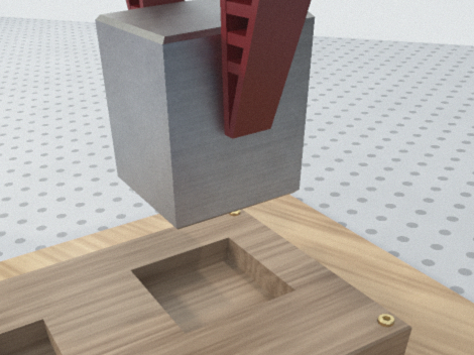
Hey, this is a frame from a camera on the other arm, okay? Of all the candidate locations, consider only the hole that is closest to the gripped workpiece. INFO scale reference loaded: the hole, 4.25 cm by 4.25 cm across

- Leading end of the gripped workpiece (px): (204, 186)
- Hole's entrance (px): (209, 279)
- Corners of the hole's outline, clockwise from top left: (130, 270), (228, 237), (295, 290), (185, 333)
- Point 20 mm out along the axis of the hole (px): (207, 229)
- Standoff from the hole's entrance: 35.3 mm
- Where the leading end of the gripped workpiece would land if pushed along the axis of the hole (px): (207, 280)
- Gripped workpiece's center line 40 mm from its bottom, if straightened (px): (199, 42)
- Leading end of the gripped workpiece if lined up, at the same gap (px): (206, 185)
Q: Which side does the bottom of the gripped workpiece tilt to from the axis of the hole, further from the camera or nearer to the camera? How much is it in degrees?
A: 0°
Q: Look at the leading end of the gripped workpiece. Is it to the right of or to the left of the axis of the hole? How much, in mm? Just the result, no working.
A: Left, 0.6 mm
